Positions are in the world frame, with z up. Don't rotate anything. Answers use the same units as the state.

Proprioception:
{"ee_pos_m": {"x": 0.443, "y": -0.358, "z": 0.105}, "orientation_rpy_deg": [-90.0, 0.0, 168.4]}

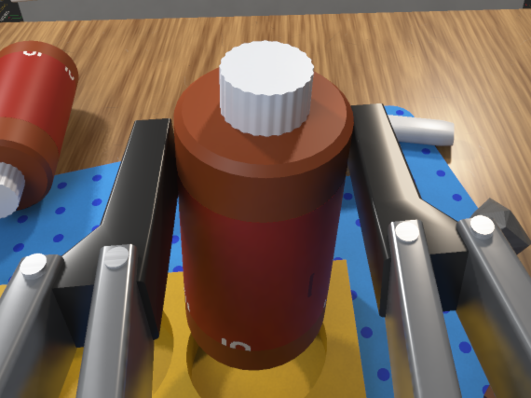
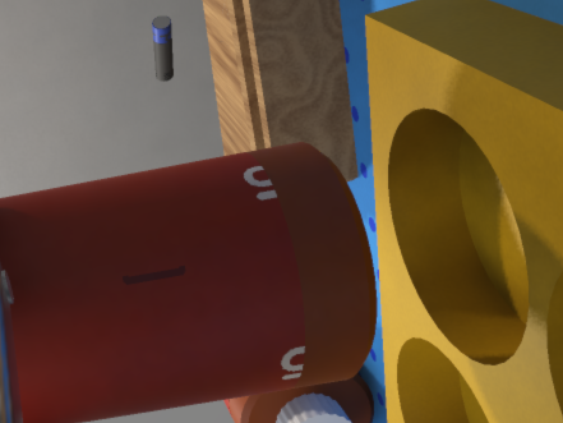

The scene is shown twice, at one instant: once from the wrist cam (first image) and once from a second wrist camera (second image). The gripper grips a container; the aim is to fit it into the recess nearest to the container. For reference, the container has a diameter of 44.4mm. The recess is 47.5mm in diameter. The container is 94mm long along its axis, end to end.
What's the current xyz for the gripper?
{"x": 0.443, "y": -0.358, "z": 0.105}

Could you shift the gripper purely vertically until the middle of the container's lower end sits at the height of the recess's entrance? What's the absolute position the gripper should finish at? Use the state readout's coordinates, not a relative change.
{"x": 0.443, "y": -0.358, "z": 0.084}

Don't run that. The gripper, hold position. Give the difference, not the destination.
{"x": 0.000, "y": 0.000, "z": 0.000}
